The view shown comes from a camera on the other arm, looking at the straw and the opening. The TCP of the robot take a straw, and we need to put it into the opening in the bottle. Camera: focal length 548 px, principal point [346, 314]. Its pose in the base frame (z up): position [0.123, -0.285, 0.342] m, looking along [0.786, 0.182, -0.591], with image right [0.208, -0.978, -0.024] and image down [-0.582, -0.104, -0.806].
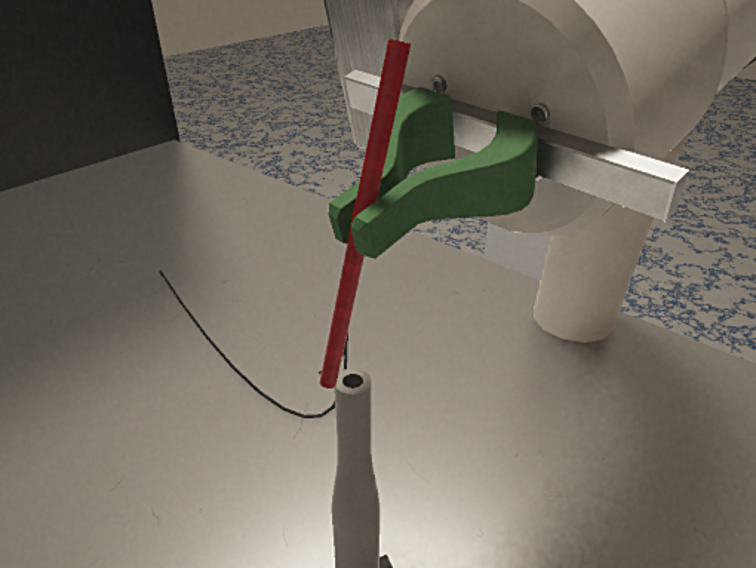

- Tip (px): [327, 383]
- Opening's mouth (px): [352, 380]
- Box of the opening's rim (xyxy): [342, 373, 363, 388]
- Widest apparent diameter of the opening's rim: 21 px
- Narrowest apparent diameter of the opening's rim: 14 px
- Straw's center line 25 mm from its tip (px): [343, 310]
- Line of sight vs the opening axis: 47°
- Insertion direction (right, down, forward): [0.02, 0.81, 0.59]
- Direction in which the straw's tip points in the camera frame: [-0.19, 0.86, 0.47]

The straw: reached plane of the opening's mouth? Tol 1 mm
No
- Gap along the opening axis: 4 mm
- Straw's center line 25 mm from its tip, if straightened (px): [323, 315]
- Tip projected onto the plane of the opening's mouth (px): [328, 392]

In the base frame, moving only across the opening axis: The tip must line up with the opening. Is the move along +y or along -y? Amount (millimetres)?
-y, 6 mm

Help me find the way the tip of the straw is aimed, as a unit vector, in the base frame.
[-0.17, 0.18, -0.97]

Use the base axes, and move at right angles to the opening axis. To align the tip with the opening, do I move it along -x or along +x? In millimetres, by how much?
+x, 7 mm

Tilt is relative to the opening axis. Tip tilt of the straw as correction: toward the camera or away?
As correction, the tip should be tilted 7° away from the camera.

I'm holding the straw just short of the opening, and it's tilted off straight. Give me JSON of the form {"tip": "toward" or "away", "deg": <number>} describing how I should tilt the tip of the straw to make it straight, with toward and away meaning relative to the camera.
{"tip": "away", "deg": 7}

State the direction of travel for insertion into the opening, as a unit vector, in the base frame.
[0.00, 0.00, -1.00]

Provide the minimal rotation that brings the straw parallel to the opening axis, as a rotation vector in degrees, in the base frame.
[-10, -10, 0]

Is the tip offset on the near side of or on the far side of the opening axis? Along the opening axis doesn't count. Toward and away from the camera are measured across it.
Near side

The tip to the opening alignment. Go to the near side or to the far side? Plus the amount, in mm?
Far side, 5 mm
